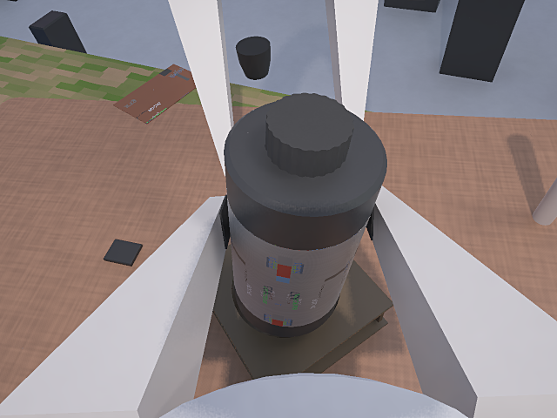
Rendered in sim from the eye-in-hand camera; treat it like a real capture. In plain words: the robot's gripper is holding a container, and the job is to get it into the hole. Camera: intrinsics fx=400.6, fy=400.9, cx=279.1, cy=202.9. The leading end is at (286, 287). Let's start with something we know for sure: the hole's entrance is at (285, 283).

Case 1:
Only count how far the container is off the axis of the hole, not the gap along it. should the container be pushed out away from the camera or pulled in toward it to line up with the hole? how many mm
pushed out away from the camera, 9 mm

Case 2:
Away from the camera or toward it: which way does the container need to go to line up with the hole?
away

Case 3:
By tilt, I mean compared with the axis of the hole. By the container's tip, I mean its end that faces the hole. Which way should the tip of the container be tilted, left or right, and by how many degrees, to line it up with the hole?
Right, 7 degrees

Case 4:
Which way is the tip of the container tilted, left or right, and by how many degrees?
Left, 7 degrees
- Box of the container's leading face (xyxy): [238, 247, 333, 334]
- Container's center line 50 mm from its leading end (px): (293, 239)
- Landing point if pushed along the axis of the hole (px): (287, 298)
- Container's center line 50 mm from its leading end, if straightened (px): (279, 239)
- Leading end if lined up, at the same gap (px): (284, 272)
